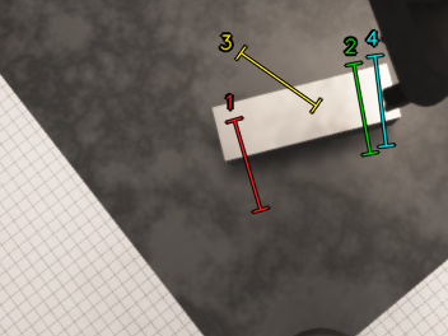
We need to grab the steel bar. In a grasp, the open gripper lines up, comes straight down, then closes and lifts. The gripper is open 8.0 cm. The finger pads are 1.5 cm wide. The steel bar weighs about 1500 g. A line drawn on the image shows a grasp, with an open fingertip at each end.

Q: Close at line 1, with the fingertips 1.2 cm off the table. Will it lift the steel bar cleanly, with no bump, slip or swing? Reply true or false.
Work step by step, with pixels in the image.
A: Open fingertips: [234, 120] and [260, 209]
Way in: a finger hits the steel bar at [237, 111].
Answer: false
